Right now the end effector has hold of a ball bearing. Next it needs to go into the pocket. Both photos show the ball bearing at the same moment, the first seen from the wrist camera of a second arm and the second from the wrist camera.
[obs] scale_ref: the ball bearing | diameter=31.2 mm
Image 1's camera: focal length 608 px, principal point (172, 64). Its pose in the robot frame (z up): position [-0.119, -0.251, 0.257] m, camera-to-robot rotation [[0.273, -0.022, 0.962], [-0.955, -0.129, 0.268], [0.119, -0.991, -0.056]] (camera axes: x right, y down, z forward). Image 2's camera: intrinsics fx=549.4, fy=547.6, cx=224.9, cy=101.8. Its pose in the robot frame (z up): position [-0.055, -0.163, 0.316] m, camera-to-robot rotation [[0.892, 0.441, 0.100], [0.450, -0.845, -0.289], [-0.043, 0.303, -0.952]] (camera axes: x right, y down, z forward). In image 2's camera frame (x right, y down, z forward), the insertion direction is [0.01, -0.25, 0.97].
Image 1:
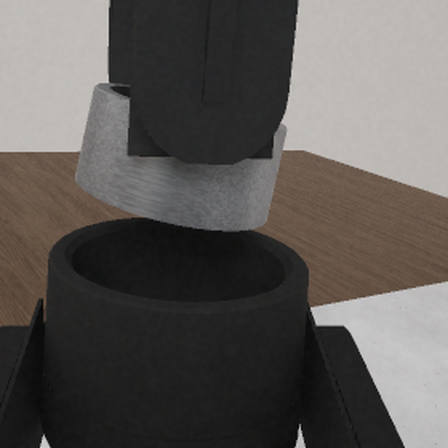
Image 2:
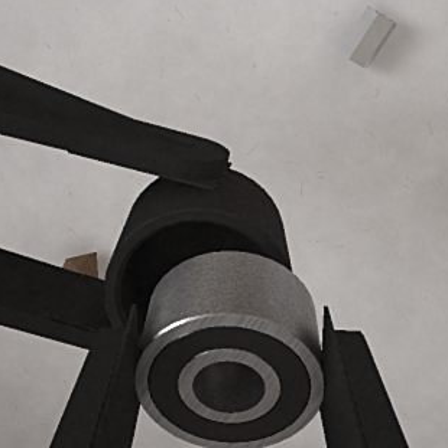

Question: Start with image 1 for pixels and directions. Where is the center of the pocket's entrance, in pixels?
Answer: (178, 253)
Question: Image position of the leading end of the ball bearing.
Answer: (171, 194)
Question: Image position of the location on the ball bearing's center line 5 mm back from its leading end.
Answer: (177, 164)
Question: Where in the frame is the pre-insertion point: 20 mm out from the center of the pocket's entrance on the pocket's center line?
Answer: (186, 121)
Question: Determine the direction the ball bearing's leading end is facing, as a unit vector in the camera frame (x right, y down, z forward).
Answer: [-0.21, 0.98, 0.04]
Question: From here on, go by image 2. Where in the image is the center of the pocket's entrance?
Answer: (199, 296)
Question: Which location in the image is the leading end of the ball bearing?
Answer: (231, 318)
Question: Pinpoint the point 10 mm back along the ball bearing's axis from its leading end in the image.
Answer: (229, 363)
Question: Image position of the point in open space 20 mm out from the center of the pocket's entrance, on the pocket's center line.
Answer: (192, 368)
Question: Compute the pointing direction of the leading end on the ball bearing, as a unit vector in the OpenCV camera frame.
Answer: [0.04, -0.39, 0.92]
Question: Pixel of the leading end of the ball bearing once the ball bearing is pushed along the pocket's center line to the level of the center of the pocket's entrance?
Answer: (231, 295)
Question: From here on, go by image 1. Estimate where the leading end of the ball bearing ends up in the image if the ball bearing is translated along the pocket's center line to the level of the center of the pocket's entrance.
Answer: (168, 239)
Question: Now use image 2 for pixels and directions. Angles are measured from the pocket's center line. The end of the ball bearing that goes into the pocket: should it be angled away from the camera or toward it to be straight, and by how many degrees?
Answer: Away from the camera, 9°
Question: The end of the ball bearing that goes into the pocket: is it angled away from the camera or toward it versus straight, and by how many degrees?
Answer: Toward the camera, 9°
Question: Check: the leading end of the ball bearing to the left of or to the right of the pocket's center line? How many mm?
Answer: Right, 6.5 mm
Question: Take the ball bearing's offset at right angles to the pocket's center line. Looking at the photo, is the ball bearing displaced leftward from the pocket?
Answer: No
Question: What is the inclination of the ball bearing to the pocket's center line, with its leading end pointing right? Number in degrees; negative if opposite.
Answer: 1
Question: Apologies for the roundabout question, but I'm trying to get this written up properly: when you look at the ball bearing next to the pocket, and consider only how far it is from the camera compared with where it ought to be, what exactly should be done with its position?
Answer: Move it farther from the camera
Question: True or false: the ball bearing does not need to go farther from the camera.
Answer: False
